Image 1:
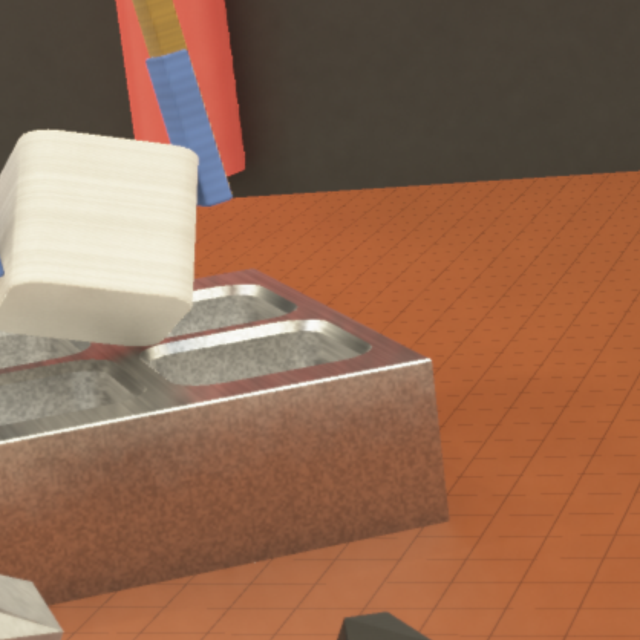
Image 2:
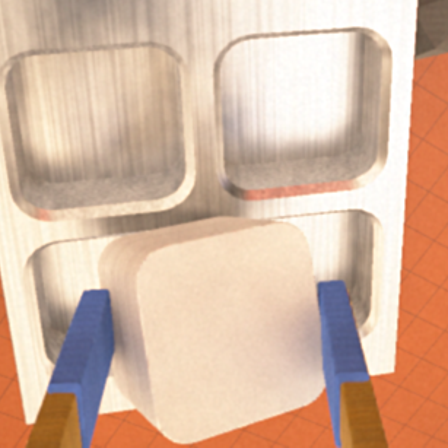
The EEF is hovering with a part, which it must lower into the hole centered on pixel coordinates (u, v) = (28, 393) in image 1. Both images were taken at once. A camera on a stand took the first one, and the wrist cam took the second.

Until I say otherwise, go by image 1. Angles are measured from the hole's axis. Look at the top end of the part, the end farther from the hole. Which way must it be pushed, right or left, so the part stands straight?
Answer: Left
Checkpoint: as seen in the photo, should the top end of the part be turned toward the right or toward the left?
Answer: left
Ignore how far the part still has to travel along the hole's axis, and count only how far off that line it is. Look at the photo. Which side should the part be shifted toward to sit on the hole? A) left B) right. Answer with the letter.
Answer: A
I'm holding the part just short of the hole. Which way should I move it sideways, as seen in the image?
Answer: Left.
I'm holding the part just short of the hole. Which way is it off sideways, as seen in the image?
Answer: Right.
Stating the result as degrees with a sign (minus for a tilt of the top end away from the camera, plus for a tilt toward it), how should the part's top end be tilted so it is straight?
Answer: +29°
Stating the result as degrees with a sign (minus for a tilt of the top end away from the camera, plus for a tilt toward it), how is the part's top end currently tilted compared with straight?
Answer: -29°
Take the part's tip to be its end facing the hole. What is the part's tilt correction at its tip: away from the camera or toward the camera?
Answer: The tip needs 29° away from the camera.
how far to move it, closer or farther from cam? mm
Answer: closer, 10.3 mm
